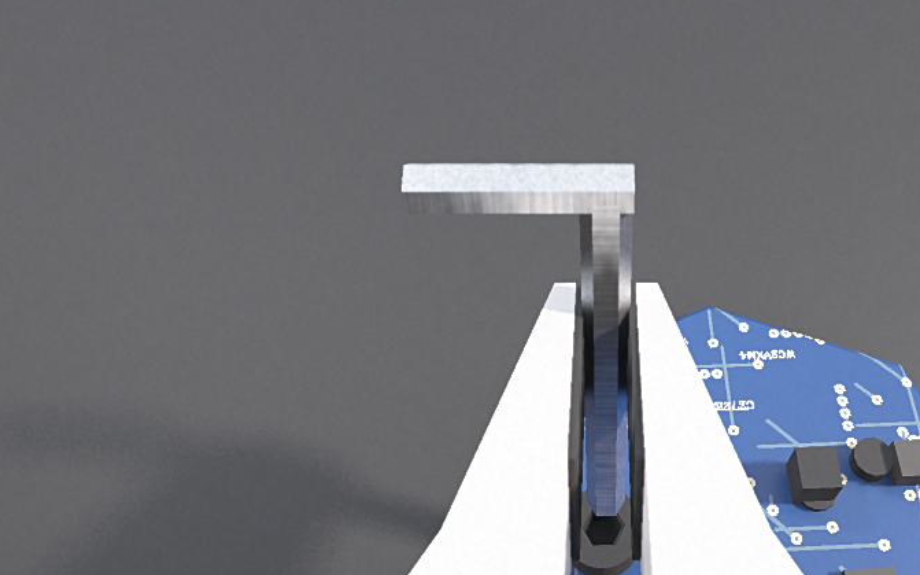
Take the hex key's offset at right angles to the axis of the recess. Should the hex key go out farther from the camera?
No

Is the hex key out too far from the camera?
Yes

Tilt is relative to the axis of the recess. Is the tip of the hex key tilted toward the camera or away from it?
toward

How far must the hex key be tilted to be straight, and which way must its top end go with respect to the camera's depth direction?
15 degrees, top end toward the camera

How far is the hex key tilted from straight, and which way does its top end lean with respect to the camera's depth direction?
15 degrees, top end away from the camera
